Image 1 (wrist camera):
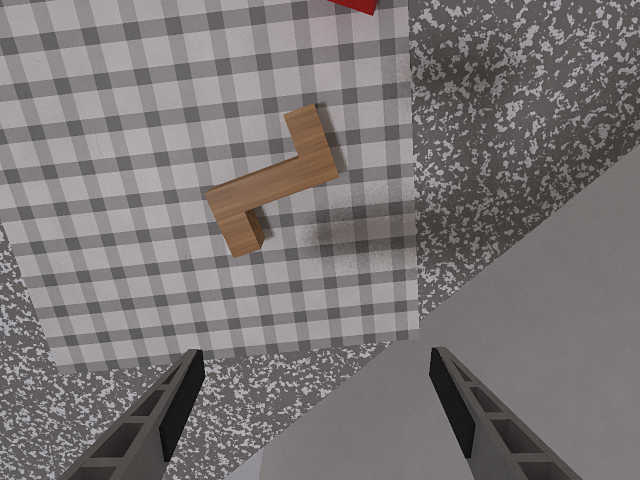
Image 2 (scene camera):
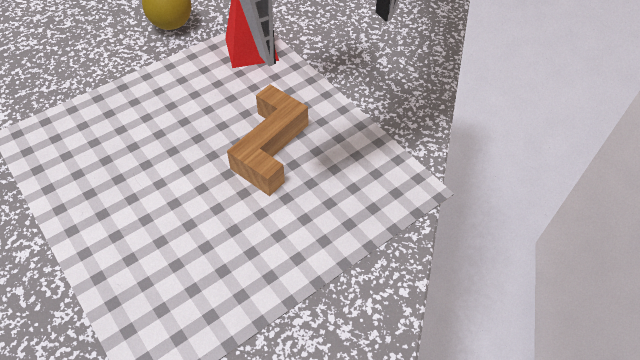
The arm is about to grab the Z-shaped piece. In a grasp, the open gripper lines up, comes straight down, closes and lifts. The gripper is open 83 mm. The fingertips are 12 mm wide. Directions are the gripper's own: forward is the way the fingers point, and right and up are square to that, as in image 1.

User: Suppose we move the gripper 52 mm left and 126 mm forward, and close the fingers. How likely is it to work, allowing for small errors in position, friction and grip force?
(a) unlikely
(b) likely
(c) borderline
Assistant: c

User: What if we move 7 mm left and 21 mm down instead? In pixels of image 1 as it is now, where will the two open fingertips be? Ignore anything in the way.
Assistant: (190, 409) and (406, 407)

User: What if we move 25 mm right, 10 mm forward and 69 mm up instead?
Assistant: (268, 170) and (512, 169)

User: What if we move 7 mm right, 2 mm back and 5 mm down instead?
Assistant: (222, 377) and (449, 375)

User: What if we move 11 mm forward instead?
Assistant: (211, 345) and (422, 344)
